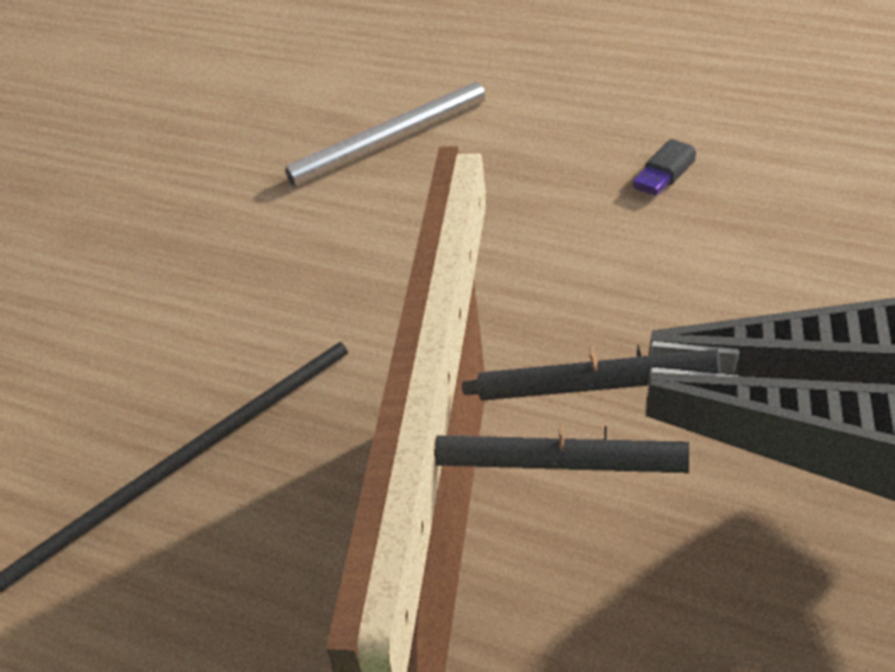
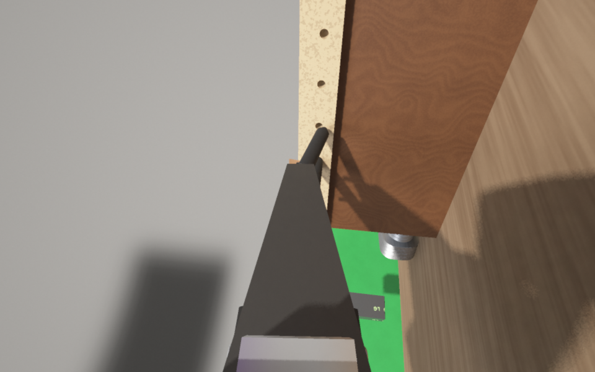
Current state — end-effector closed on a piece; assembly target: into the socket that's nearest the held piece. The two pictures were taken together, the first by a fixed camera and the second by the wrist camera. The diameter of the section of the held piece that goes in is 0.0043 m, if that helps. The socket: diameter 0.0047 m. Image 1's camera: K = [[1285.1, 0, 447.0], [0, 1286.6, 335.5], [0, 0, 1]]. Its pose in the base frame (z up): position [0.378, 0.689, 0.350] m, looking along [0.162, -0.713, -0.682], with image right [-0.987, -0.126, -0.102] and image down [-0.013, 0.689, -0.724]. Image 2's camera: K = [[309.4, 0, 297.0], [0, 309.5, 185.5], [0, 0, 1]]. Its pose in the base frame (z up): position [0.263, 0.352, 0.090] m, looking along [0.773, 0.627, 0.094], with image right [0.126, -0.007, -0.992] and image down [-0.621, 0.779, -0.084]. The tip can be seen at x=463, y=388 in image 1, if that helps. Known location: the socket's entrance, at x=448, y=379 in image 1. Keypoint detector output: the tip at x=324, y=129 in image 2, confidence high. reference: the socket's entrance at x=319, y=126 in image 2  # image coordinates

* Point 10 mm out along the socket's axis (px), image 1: x=484, y=379
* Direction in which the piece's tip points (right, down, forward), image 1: [-0.95, 0.10, 0.29]
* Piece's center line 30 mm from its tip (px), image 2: x=311, y=156
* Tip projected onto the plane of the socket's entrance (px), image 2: x=324, y=126
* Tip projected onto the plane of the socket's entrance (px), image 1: x=450, y=388
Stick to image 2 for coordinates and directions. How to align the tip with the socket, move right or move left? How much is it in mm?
Left, 3.5 mm
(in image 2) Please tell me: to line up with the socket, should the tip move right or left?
Left
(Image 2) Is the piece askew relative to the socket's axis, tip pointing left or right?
Right
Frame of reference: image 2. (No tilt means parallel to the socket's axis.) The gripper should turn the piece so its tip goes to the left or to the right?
So the tip goes to the left.
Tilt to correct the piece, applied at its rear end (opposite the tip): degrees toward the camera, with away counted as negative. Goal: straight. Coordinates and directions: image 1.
-8°
